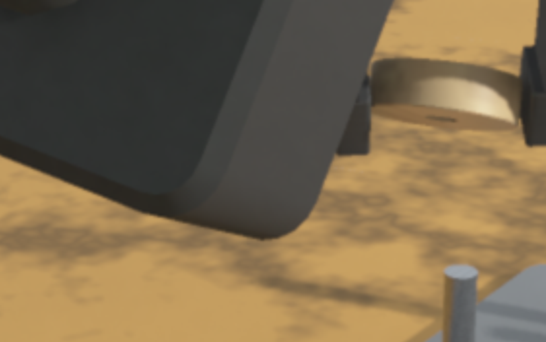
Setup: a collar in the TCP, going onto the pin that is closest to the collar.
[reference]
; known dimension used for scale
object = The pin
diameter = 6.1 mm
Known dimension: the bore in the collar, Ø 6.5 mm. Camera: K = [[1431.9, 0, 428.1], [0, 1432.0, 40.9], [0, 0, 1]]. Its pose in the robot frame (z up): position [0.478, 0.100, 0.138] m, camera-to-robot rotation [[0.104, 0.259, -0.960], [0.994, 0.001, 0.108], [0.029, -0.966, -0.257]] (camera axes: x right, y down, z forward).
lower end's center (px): (441, 118)
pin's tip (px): (461, 271)
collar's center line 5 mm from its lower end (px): (444, 92)
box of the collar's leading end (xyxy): [365, 105, 518, 131]
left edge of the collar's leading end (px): (365, 110)
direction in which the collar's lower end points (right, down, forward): [-0.12, 0.98, -0.18]
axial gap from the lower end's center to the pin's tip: 25.8 mm
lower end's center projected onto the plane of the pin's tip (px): (437, 248)
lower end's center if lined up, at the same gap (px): (466, 137)
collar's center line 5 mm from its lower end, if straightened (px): (442, 93)
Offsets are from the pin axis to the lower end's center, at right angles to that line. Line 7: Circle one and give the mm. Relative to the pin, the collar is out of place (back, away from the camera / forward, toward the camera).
Back, away from the camera, 10.1 mm
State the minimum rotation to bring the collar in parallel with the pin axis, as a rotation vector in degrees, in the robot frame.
[8, 24, 0]
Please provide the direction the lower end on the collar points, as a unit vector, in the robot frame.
[0.41, -0.14, -0.90]
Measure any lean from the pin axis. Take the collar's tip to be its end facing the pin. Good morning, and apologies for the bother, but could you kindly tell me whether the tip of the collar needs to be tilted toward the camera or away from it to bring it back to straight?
Away
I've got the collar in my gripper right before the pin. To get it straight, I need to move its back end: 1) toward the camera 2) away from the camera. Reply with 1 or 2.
1
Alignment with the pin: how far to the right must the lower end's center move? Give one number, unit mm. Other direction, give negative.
+4.5
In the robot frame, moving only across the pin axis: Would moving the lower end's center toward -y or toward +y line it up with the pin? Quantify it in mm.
3.2 mm +y
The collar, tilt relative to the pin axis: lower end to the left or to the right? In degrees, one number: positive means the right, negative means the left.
-5
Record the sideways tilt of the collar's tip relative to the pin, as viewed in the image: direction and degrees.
Left, 5°
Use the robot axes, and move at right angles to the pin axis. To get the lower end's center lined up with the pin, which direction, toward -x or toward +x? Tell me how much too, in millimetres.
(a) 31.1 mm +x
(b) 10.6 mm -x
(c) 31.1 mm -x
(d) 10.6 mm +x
d
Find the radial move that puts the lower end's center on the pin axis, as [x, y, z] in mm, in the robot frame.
[10.6, 3.2, 0.0]
